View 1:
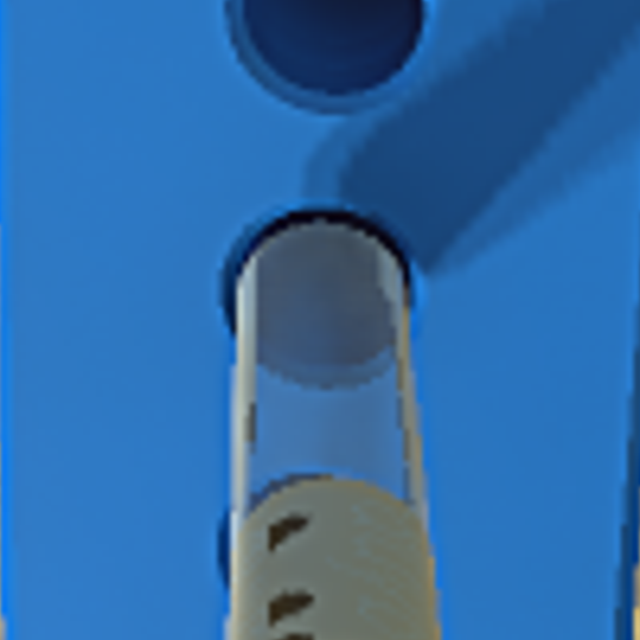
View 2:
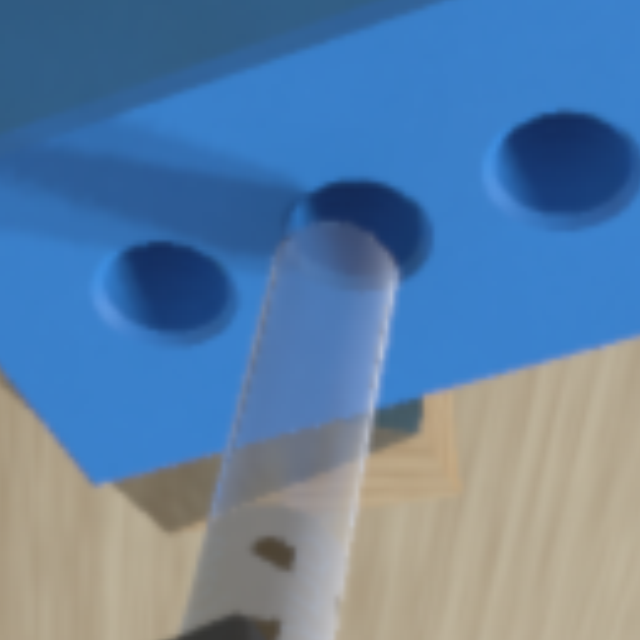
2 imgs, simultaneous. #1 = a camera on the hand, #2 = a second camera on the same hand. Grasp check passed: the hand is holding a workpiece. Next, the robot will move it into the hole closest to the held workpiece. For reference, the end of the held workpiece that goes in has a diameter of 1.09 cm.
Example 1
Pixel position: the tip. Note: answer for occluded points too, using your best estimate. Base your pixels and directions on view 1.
(321, 294)

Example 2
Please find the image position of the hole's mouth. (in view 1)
(323, 294)

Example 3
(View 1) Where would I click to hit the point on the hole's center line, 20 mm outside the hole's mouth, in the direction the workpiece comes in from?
(282, 427)

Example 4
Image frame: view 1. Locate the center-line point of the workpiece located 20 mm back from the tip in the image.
(326, 430)

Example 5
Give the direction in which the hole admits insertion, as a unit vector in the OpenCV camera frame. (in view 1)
[0.14, -0.34, 0.93]

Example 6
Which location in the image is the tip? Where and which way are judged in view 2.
(335, 267)

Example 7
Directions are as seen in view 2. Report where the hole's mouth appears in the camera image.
(356, 236)

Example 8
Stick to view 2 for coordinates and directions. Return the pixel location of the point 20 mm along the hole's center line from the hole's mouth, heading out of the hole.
(343, 399)

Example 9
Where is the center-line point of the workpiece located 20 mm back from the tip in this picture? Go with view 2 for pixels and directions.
(304, 413)

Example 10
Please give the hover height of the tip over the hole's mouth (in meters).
0.0037

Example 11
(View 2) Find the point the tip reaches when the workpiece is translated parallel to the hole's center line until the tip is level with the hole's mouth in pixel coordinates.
(338, 239)

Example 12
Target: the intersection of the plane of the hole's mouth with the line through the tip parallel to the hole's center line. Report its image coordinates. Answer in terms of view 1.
(328, 271)

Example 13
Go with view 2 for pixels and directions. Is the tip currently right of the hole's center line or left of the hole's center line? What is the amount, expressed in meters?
0.0016 m left

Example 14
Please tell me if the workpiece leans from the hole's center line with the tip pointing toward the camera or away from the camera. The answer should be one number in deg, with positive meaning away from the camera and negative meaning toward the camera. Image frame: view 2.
6.8

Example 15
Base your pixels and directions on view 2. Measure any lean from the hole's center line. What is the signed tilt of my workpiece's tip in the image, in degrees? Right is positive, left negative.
4.3°

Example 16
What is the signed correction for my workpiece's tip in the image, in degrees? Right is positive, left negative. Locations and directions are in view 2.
-4.3°
